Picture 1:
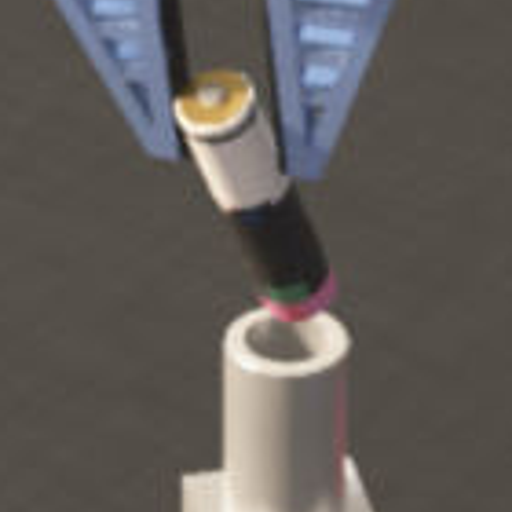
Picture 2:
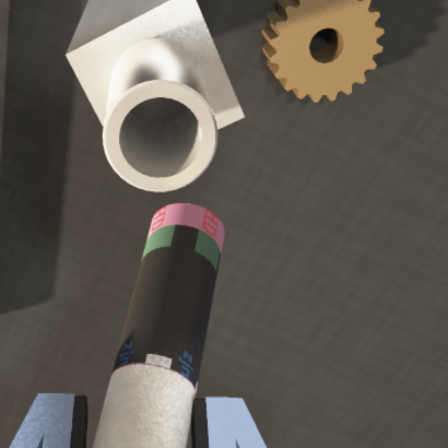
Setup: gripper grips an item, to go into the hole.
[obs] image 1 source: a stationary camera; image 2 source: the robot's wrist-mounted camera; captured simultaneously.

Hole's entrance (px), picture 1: [287, 338]
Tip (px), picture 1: [301, 293]
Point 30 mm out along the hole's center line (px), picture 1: [289, 159]
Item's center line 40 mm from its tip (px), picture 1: [221, 116]
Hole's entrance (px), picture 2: [160, 138]
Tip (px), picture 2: [188, 227]
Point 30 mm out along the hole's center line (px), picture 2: [165, 219]
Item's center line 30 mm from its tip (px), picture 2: [147, 410]
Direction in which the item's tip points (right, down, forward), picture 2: [0.21, -0.79, 0.58]
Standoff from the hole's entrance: 13.7 mm
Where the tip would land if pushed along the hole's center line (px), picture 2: [183, 191]
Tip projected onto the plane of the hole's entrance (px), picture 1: [300, 374]

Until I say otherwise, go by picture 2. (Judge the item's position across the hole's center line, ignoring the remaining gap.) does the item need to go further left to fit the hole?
yes

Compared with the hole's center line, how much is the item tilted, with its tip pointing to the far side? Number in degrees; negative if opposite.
-21

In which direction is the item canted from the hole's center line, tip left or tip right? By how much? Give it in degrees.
Right, 14°

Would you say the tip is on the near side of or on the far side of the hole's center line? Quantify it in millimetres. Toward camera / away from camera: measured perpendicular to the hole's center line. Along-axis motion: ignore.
Far side, 9.0 mm

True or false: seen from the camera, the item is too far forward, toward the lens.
False

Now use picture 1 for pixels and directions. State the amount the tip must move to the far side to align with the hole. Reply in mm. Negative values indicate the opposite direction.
9.2
